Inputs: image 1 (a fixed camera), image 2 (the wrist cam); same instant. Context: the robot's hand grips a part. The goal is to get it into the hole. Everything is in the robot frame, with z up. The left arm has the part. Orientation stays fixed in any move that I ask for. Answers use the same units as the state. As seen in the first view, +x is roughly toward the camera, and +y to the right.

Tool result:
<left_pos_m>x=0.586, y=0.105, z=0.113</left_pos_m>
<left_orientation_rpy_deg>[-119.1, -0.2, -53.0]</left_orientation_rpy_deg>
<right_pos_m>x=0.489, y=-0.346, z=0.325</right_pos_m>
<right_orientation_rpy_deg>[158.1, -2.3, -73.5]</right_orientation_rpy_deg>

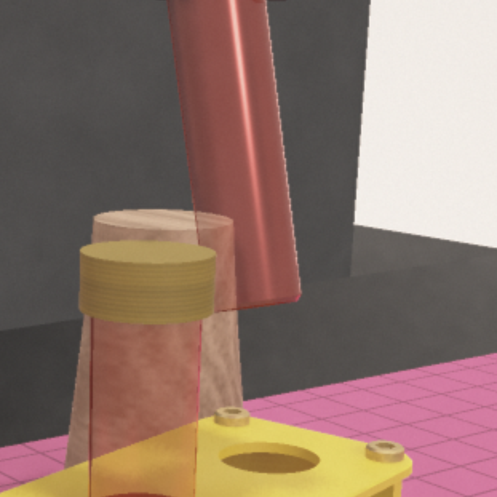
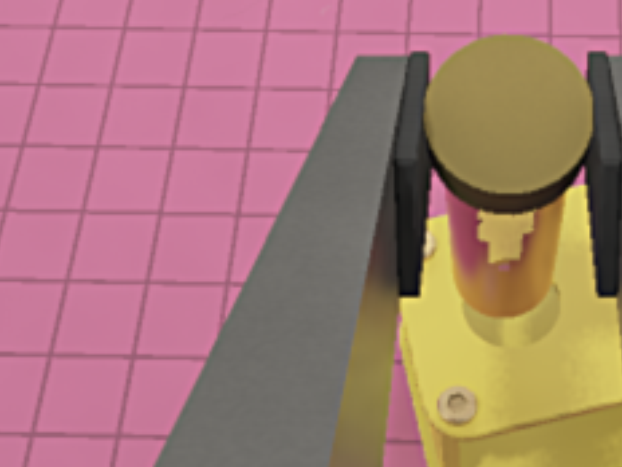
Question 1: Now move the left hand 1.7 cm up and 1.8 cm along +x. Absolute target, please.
x=0.604, y=0.105, z=0.130
